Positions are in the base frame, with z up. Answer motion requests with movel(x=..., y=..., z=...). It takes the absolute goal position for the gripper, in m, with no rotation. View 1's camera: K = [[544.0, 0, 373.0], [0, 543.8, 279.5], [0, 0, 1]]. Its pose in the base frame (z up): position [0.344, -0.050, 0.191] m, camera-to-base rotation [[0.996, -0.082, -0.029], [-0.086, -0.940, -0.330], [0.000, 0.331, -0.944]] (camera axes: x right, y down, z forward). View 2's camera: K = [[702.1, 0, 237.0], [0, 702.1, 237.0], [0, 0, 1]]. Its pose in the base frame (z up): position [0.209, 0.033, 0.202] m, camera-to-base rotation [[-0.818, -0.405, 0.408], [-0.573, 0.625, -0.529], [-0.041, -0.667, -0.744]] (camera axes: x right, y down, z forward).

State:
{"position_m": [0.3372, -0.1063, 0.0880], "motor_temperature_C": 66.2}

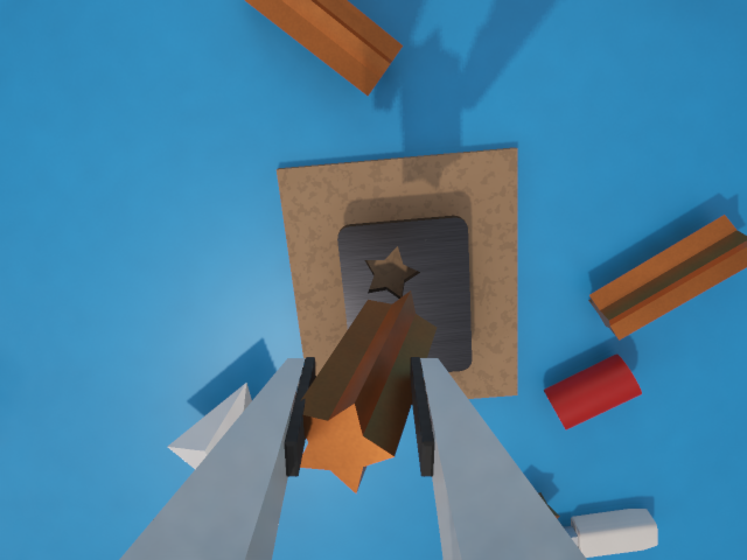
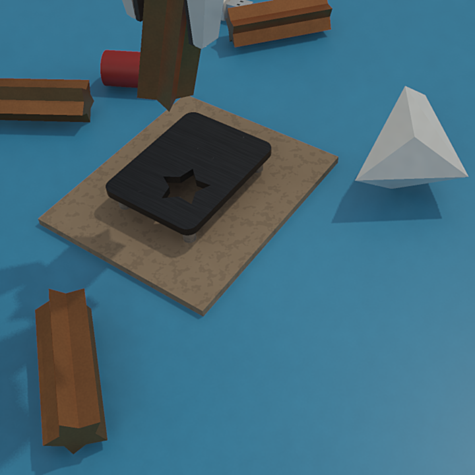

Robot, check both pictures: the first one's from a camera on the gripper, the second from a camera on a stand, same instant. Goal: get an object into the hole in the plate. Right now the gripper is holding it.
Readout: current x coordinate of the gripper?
0.3372
